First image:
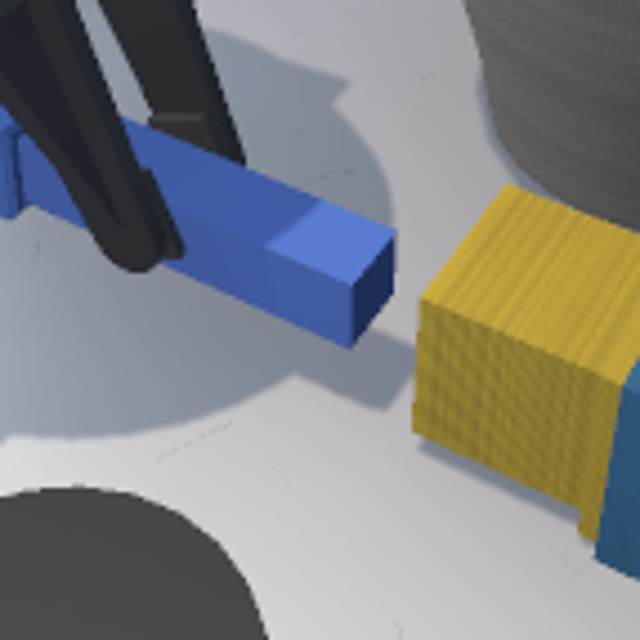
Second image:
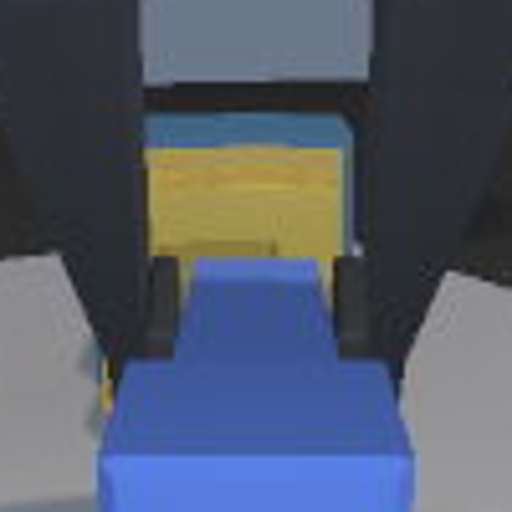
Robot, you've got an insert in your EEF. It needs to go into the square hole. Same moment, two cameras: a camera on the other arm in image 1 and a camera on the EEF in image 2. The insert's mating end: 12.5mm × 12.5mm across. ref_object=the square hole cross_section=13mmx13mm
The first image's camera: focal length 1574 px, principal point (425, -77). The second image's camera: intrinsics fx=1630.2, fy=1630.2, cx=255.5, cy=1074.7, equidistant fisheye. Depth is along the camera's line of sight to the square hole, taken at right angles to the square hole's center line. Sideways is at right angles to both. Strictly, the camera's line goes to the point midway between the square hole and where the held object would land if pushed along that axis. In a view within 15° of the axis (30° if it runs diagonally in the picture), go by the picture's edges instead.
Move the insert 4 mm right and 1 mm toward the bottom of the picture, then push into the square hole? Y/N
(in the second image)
No. That move goes the wrong way. Move the insert 4 mm left and 1 mm toward the bottom of the picture. Then guide it straight in.
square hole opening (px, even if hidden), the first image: (459, 305)
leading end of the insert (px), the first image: (373, 290)
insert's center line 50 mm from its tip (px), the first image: (89, 166)
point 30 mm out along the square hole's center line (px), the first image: (278, 228)
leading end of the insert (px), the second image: (256, 316)
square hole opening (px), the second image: (217, 303)
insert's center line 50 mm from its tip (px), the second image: (255, 444)
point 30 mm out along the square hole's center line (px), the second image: (210, 363)
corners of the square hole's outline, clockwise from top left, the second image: (156, 247), (277, 246), (276, 358), (159, 359)
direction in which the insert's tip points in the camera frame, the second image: [0.00, -0.62, 0.79]
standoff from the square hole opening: 11 mm
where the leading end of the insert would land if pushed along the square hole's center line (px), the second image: (255, 296)
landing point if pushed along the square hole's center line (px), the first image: (445, 320)
